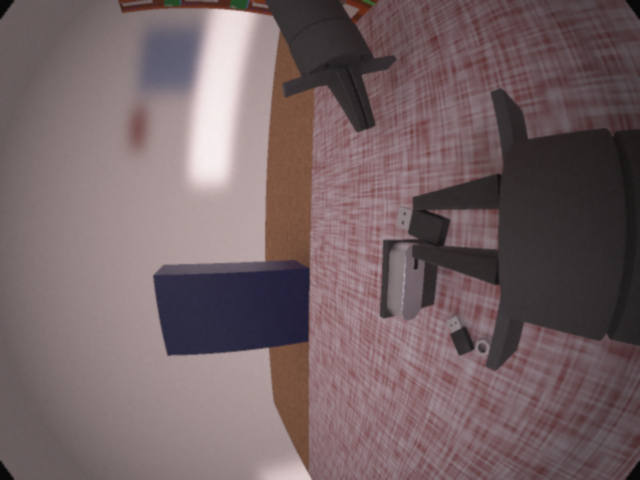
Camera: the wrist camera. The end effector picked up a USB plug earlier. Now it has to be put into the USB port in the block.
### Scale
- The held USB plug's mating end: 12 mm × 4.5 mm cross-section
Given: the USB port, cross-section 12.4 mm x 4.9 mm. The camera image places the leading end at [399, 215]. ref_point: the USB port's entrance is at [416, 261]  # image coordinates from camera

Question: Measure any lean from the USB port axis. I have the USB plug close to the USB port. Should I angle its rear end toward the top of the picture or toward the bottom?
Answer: Top
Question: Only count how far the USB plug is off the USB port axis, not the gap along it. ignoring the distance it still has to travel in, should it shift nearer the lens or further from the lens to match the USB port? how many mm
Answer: further from the lens, 30.0 mm
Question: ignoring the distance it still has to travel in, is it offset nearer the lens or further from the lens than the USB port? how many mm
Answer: nearer the lens, 30.0 mm
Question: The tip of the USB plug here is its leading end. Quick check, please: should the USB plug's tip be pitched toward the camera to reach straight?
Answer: No
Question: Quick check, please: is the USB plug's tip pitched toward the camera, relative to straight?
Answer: Yes
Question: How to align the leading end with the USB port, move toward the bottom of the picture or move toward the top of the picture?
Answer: Down
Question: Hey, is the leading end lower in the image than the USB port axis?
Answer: No
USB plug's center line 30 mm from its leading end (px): [438, 230]
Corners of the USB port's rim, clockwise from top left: [414, 252], [418, 252], [417, 269], [413, 270]
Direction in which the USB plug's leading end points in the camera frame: [-0.43, -0.32, 0.84]
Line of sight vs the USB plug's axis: 47.0°
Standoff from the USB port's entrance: 11.0 mm
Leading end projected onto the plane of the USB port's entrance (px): [388, 216]
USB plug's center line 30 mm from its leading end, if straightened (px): [439, 214]
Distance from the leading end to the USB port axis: 41.4 mm
